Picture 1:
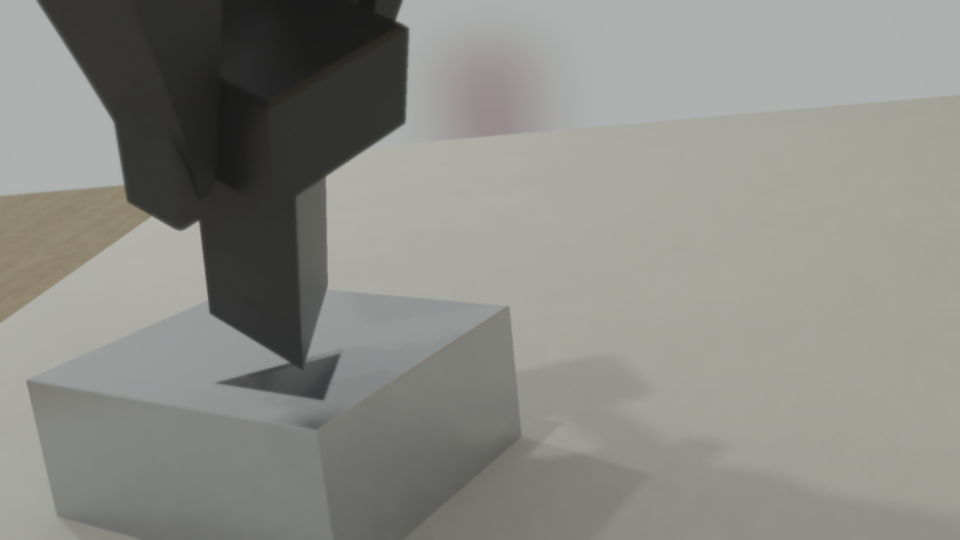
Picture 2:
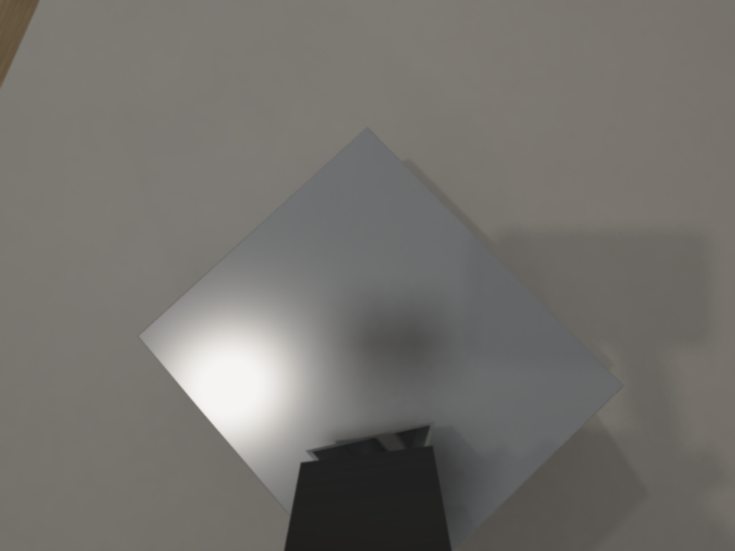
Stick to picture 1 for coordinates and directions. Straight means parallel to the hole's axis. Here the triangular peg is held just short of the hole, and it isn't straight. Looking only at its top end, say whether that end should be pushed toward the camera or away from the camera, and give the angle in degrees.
Away from the camera, 26°
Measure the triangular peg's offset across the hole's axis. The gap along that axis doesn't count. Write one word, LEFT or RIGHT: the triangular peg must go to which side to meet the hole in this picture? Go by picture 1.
RIGHT
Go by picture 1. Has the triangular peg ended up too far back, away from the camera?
Yes
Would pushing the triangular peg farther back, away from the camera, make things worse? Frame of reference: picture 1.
Yes
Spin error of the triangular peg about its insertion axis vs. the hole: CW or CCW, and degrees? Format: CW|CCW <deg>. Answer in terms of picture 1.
CW 5
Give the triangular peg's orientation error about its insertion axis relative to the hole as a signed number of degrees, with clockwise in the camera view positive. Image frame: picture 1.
5°
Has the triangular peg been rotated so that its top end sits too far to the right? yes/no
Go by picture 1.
yes
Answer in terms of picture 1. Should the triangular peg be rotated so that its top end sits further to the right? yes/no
no
